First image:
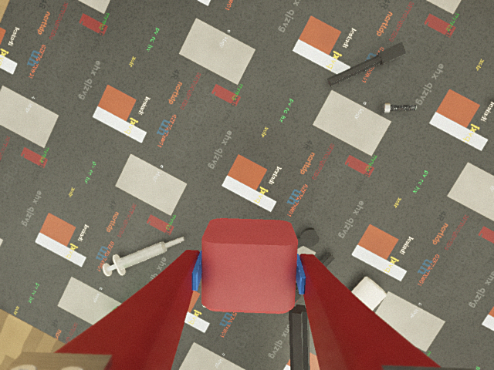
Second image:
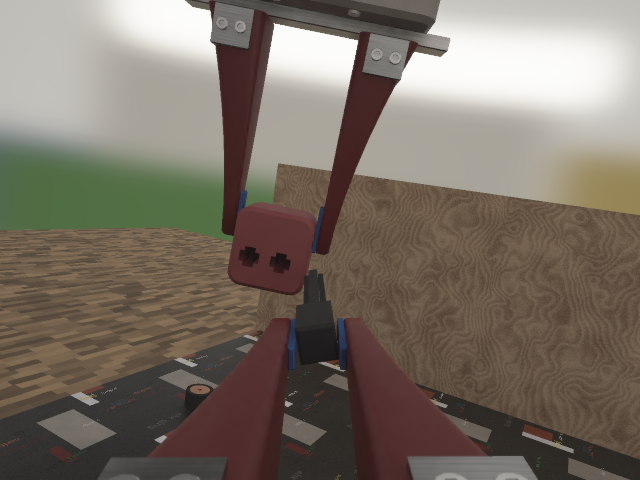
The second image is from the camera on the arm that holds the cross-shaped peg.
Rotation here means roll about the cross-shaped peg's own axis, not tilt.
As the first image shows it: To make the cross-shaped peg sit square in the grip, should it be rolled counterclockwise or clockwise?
Counterclockwise
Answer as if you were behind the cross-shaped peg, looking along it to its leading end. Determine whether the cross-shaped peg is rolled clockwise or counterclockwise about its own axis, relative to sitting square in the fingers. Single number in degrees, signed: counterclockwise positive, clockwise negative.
+8
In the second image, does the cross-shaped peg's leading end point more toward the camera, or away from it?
Away
